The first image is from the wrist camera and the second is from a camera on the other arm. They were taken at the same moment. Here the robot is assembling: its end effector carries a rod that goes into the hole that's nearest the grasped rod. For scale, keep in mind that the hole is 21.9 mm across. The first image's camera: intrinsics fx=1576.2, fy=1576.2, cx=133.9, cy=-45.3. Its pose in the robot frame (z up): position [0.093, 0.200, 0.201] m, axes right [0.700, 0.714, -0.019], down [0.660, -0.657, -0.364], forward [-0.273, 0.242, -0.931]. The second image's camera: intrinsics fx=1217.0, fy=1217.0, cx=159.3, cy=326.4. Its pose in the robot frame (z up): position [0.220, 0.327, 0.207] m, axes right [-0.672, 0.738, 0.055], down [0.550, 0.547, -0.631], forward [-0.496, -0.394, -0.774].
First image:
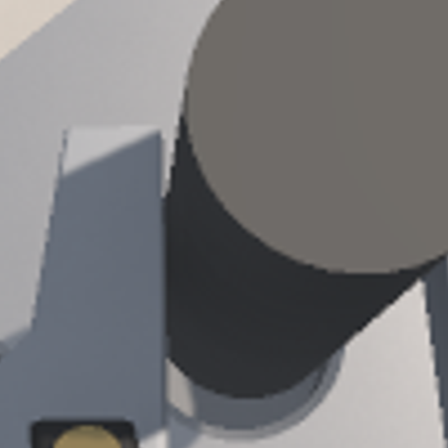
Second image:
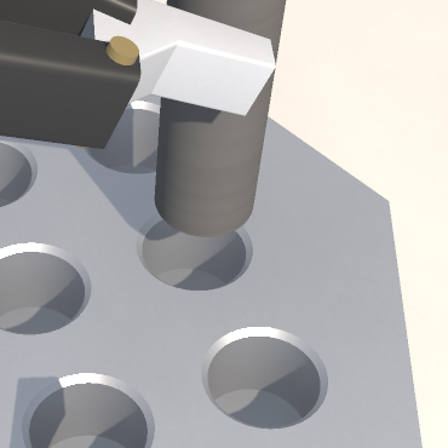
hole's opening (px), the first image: [237, 327]
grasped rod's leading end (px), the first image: [245, 300]
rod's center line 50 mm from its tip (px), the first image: [301, 199]
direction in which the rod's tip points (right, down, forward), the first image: [-0.02, 0.35, 0.93]
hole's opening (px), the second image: [194, 246]
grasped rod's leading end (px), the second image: [204, 199]
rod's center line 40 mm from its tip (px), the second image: [221, 41]
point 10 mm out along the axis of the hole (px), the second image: [198, 212]
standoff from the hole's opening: 14.0 mm
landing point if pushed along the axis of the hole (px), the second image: [198, 247]
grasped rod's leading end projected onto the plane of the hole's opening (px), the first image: [239, 320]
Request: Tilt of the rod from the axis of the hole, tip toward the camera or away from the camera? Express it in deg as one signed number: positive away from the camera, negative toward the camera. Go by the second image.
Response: +2
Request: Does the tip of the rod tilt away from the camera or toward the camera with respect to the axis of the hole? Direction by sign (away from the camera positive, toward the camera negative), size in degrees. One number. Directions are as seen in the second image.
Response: +2
